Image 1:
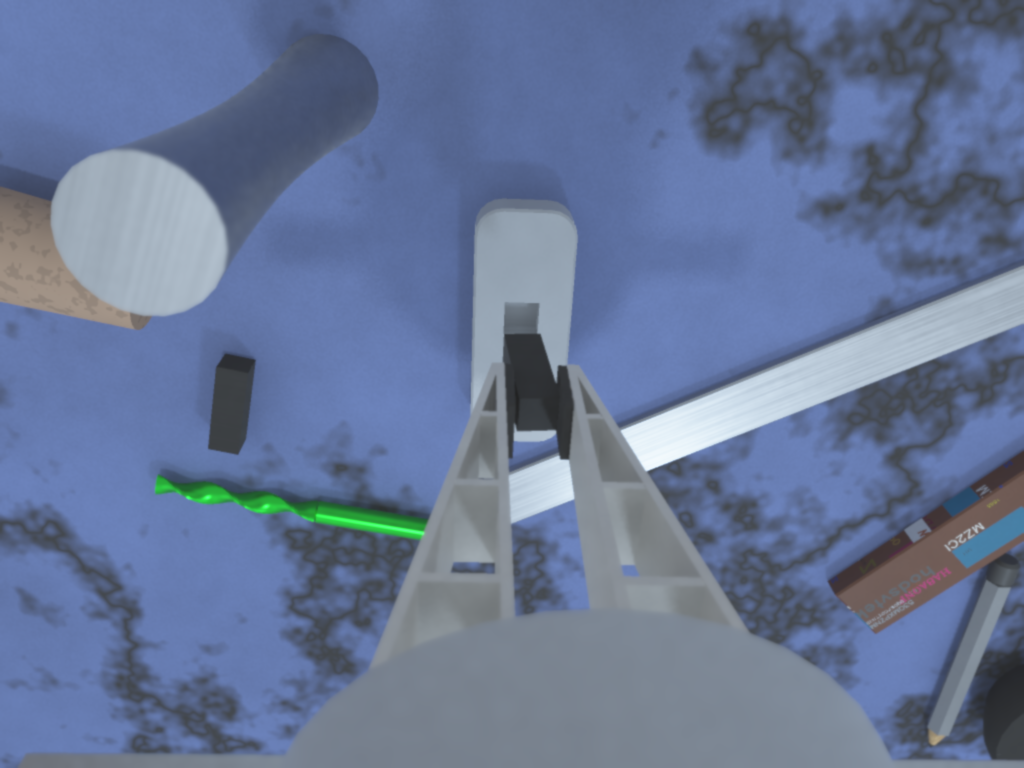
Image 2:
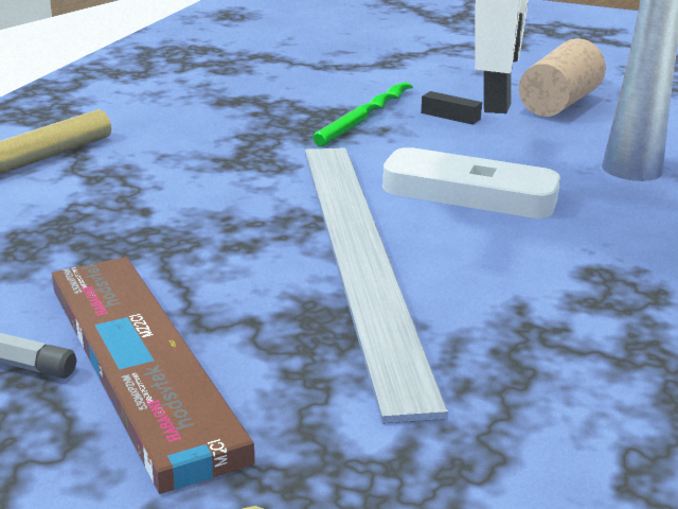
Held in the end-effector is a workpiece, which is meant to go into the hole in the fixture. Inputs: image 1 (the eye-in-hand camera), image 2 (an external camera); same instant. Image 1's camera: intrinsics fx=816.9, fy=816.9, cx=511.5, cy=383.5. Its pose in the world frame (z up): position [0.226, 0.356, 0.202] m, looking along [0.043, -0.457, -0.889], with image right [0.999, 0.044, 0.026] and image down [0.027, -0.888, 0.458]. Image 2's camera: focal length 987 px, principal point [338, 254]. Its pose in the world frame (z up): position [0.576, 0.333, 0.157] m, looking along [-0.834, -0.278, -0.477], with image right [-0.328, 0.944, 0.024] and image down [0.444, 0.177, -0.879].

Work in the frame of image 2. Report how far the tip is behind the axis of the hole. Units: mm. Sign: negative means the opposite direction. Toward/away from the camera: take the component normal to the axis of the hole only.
+1
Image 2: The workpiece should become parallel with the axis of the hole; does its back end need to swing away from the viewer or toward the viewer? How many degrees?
Away, 4.9 deg
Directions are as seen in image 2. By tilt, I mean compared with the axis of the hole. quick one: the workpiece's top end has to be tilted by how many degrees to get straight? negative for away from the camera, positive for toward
-4.9°
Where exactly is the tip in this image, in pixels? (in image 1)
[521, 349]
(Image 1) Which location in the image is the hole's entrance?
[521, 318]
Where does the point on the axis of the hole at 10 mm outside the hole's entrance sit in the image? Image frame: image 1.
[522, 334]
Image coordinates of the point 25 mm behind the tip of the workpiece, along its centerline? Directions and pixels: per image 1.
[537, 411]
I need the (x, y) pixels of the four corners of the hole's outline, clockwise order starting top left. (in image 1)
[504, 302], [539, 303], [537, 335], [503, 334]
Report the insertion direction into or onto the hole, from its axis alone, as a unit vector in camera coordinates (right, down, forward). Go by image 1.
[-0.03, -0.46, 0.89]
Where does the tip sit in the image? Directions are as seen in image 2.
[497, 108]
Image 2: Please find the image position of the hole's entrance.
[483, 170]
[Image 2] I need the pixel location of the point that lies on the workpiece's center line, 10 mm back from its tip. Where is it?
[497, 82]
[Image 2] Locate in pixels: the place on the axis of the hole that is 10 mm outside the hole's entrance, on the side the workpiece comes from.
[485, 145]
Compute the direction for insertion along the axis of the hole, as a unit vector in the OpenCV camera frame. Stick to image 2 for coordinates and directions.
[-0.02, 0.88, 0.48]
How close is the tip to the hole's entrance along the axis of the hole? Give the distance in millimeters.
25 mm
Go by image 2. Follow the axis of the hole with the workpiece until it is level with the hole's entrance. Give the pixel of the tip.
[490, 171]
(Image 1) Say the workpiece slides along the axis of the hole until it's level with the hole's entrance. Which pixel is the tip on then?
[517, 308]
